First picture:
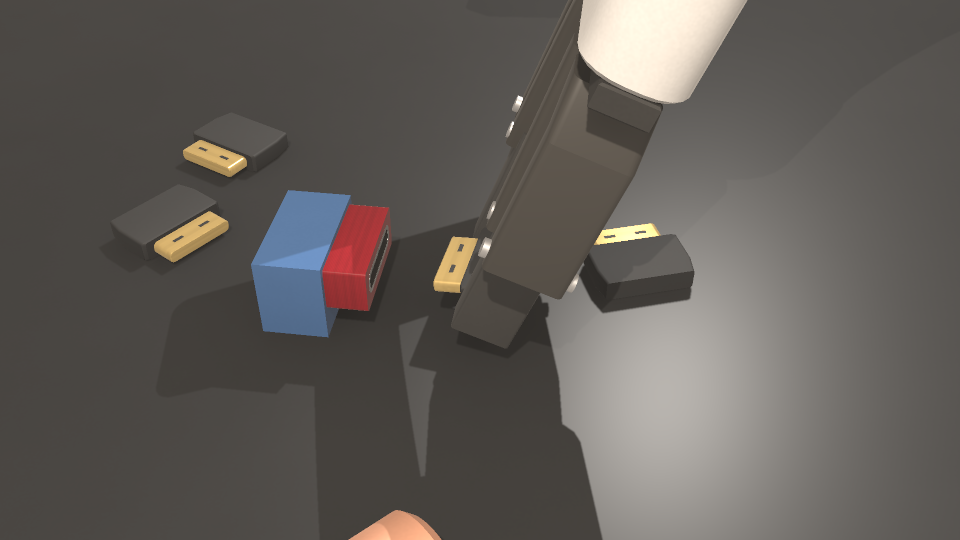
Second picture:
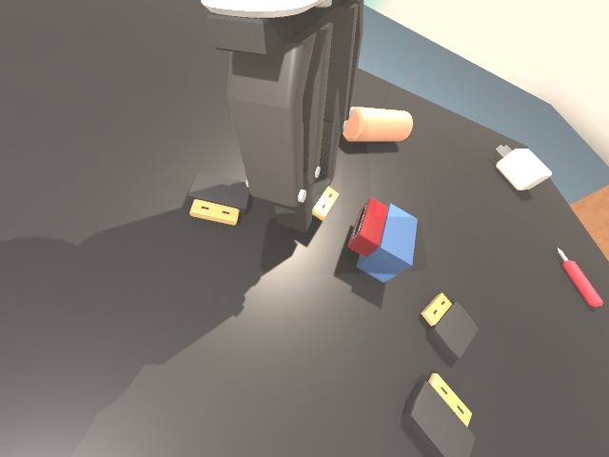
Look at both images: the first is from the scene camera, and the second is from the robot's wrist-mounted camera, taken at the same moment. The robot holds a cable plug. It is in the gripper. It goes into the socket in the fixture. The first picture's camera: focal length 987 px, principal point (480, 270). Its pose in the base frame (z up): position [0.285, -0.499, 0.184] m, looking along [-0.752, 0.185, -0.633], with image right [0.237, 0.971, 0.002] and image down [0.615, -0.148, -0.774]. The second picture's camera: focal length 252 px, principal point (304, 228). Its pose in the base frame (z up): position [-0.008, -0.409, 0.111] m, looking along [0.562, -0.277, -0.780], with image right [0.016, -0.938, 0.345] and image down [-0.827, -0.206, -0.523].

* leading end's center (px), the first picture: (443, 263)
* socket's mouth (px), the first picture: (379, 257)
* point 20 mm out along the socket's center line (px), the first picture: (451, 264)
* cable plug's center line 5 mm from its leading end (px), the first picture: (461, 264)
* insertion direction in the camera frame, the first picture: [-0.99, -0.09, 0.10]
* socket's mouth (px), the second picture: (359, 221)
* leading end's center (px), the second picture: (330, 206)
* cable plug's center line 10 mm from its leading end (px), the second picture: (316, 196)
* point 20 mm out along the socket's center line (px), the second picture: (328, 203)
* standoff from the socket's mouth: 17.7 mm
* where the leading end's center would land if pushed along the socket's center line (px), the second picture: (358, 223)
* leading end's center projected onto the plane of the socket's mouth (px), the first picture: (380, 257)

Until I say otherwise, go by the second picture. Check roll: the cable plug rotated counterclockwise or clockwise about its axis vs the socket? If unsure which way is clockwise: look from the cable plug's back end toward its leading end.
clockwise

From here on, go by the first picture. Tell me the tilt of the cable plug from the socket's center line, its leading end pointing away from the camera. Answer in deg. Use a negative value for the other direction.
7

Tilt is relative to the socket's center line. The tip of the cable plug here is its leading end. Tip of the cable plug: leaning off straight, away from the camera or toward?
Away
